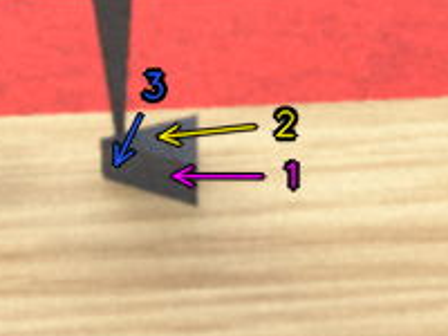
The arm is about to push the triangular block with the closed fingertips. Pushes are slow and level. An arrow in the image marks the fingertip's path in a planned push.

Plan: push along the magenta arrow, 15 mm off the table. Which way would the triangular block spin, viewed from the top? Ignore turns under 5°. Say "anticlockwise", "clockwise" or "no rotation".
clockwise
